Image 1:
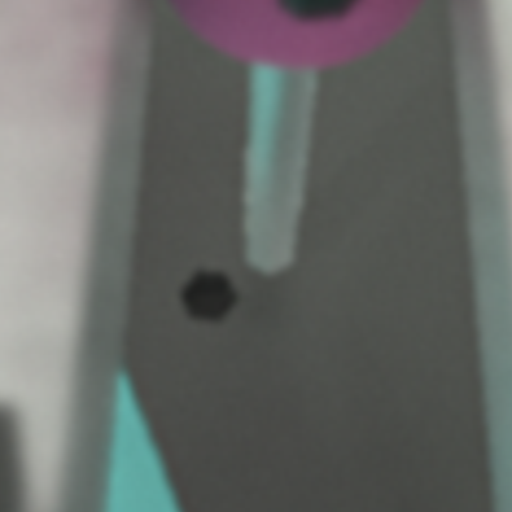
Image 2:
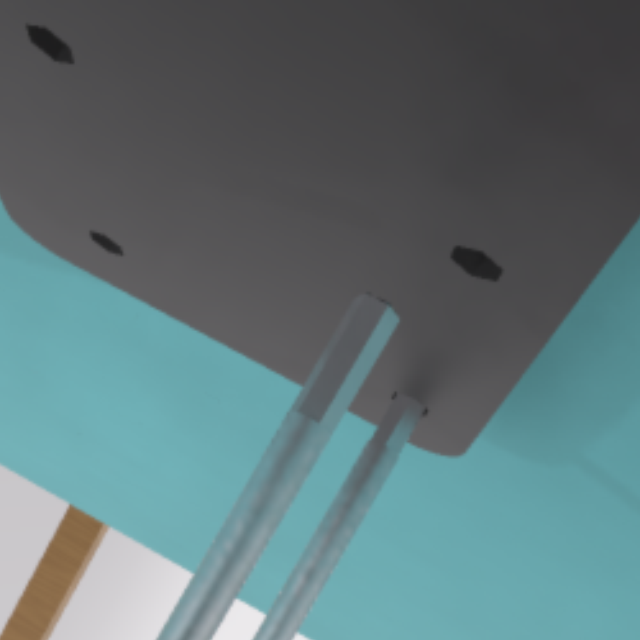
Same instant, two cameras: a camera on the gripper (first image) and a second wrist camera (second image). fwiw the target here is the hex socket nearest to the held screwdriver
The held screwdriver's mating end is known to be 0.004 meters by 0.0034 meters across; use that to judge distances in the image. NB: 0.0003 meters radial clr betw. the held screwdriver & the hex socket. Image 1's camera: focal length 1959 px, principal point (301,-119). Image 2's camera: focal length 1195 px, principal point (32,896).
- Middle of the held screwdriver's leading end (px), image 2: (378,305)
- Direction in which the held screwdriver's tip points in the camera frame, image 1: [-0.04, 0.52, 0.85]

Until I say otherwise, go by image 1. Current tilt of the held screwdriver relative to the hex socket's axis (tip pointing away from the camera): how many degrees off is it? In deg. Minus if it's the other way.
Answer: 0
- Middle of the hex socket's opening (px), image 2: (476,263)
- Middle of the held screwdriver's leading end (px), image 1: (269,250)
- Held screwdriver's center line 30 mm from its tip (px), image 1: (283,78)
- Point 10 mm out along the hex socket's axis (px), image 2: (405,386)

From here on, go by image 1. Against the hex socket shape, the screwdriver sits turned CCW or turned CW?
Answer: CW

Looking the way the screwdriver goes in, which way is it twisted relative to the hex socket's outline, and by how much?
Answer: Clockwise, 23°
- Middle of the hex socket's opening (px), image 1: (208,296)

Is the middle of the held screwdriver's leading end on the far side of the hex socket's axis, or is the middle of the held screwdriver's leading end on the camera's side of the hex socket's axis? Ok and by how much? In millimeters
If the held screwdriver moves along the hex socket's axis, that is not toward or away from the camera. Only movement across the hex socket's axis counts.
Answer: Far side, 1 mm

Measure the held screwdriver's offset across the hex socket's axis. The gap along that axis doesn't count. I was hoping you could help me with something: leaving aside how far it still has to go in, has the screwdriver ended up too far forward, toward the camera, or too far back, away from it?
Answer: back
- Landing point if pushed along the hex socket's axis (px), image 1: (268,277)
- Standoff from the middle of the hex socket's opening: 6 mm

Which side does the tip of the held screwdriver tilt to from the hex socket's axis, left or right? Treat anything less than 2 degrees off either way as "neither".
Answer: neither
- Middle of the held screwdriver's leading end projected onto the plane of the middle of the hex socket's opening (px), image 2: (420,232)
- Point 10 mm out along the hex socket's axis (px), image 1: (207,249)
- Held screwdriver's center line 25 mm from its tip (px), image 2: (209,595)
